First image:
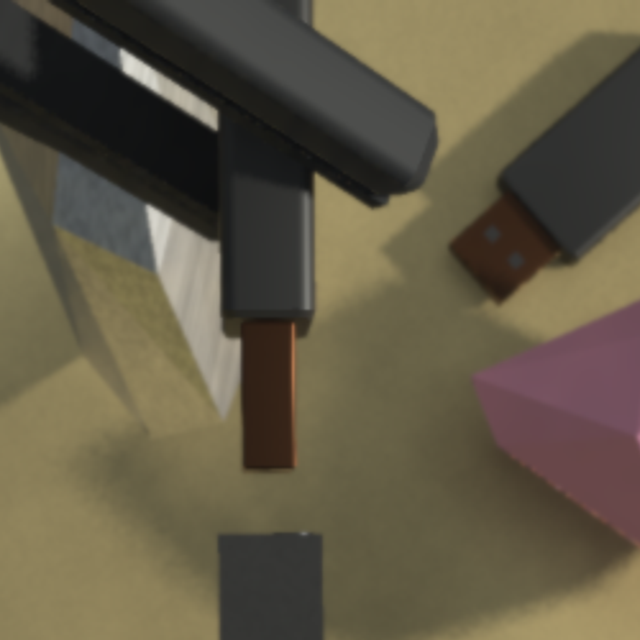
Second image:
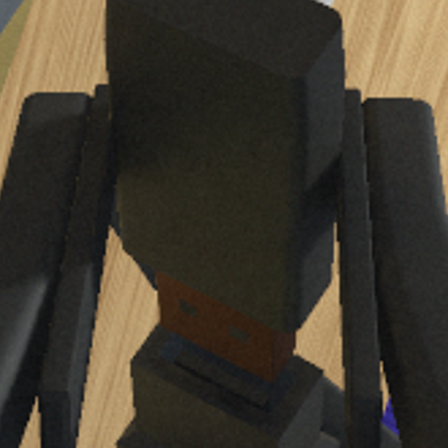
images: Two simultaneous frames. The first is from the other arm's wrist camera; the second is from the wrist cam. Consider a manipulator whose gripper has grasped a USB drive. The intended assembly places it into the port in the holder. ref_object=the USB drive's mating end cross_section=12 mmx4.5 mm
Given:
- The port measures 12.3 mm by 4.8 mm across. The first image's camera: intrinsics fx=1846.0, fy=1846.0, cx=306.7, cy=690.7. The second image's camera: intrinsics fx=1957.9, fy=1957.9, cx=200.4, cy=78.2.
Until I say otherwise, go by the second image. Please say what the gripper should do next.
It's lined up and straight, so push it straight in.
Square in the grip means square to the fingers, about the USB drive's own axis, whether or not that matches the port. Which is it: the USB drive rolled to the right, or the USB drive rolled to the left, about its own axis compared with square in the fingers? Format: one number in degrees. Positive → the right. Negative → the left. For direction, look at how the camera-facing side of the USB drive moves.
-29
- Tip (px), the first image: (268, 471)
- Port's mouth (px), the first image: (268, 533)
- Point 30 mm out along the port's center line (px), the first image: (264, 176)
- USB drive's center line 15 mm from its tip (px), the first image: (266, 293)
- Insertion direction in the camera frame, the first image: [0.01, 1.00, 0.09]
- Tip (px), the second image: (227, 336)
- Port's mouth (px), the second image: (226, 365)
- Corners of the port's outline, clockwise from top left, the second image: (183, 317), (297, 375), (271, 416), (156, 355)
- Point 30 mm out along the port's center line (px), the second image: (224, 178)
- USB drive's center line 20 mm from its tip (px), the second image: (225, 210)
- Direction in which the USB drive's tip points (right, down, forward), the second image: [0.02, 0.62, 0.78]
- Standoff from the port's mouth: 5.3 mm
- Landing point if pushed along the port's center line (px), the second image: (227, 365)
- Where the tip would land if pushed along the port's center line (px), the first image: (268, 533)
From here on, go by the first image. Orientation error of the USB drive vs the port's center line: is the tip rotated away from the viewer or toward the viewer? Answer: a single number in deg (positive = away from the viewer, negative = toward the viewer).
0
